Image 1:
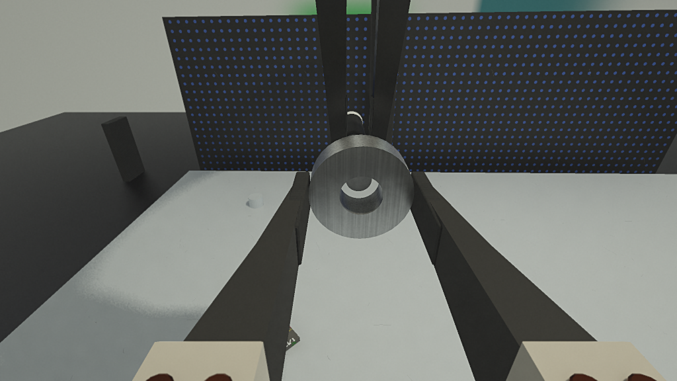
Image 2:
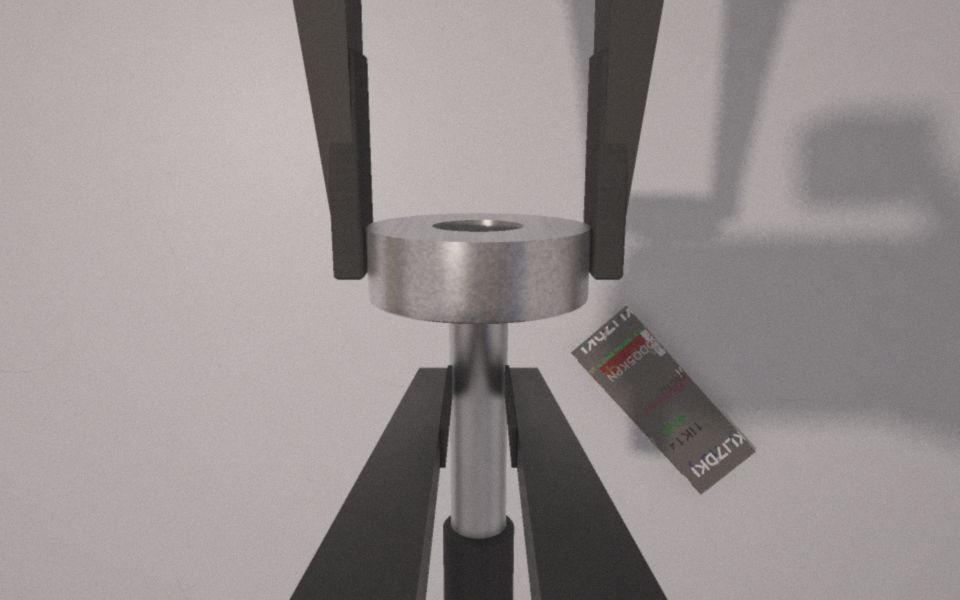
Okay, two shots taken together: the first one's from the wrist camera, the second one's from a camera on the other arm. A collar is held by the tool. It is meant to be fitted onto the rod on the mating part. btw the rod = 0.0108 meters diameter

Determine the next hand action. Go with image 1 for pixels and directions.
It's lined up and straight, so slide it straight on.
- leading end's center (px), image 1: (359,180)
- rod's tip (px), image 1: (358,179)
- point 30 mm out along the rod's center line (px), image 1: (364,220)
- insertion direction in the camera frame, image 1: [0.00, -0.48, 0.88]
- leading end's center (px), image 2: (478,296)
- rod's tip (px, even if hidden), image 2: (478,306)
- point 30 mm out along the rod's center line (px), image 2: (478,138)
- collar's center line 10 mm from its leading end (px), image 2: (478,241)
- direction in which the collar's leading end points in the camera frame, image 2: [0.00, 0.97, 0.23]
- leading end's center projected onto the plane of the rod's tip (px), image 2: (478,307)
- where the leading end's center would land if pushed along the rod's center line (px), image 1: (358,178)
